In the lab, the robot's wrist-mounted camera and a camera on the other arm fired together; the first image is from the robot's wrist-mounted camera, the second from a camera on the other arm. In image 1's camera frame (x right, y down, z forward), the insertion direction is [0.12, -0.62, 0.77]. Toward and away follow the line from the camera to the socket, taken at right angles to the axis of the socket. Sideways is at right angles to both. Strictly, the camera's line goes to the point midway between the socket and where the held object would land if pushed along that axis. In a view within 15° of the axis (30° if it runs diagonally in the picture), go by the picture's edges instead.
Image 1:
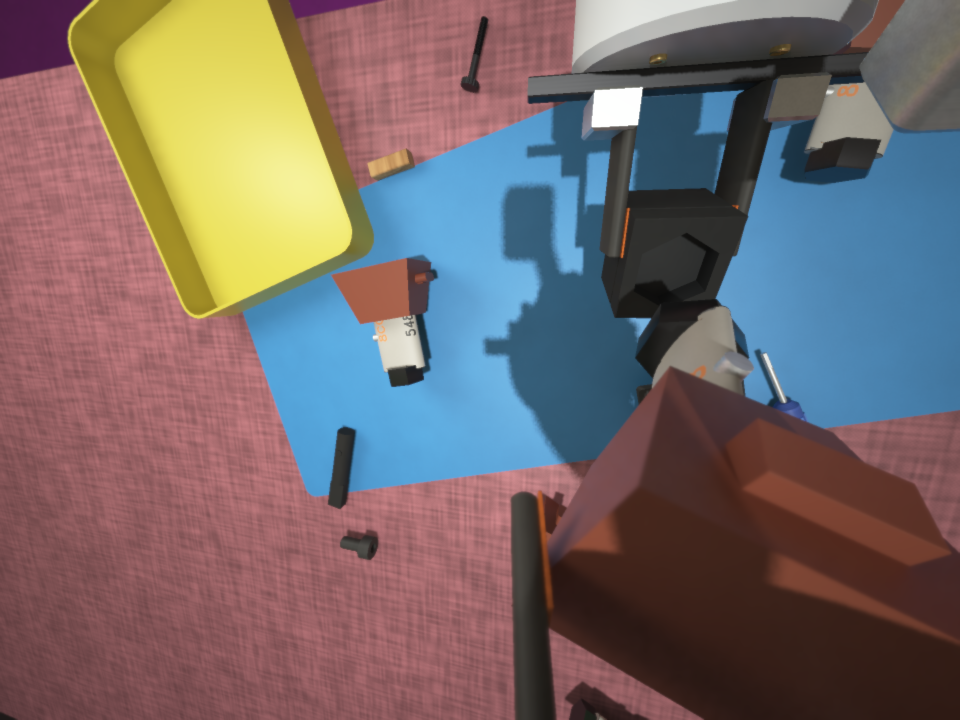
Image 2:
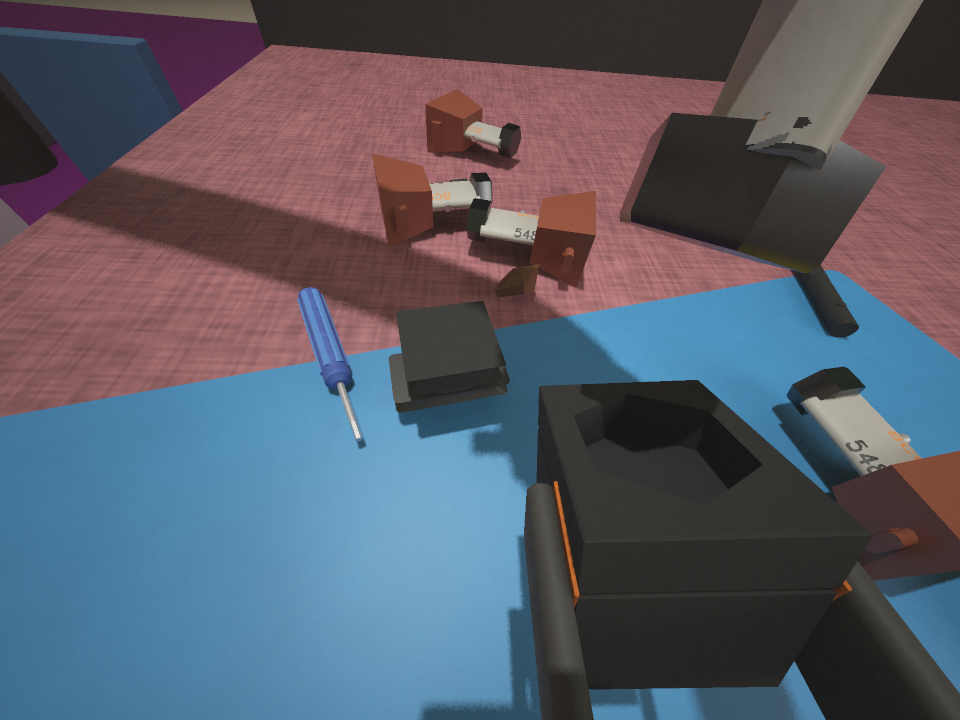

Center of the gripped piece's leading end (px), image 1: [688, 334]
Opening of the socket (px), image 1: [674, 273]
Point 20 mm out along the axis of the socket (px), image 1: [692, 299]
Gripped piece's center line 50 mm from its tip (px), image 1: [686, 456]
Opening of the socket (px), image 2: [657, 437]
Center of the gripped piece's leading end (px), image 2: [700, 243]
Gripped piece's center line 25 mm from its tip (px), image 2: [804, 41]
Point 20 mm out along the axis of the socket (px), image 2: [679, 332]
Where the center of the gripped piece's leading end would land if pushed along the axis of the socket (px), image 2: [663, 418]
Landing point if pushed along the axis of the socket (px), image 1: [660, 287]
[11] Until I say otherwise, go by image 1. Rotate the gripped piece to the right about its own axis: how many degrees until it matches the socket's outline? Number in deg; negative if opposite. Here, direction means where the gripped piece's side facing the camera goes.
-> -14.4
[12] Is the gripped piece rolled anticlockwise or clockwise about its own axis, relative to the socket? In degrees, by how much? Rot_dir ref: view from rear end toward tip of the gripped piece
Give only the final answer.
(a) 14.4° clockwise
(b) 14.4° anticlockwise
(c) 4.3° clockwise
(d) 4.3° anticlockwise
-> a
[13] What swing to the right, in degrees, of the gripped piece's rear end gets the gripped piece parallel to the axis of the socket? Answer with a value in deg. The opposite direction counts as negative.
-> 13.9
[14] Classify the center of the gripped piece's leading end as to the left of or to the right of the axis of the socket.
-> Left
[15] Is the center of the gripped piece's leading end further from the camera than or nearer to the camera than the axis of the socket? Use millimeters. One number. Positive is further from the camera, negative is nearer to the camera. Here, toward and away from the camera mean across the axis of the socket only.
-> 2.1
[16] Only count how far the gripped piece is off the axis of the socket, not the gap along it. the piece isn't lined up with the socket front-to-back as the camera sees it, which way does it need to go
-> forward, toward the camera
